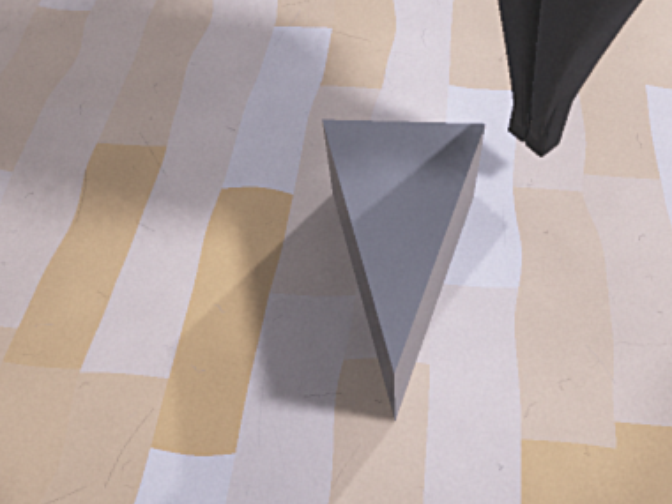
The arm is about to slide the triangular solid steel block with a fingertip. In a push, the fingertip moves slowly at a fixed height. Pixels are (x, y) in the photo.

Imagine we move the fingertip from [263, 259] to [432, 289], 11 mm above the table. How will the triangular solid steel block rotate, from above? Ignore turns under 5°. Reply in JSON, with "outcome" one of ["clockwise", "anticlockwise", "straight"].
{"outcome": "anticlockwise"}
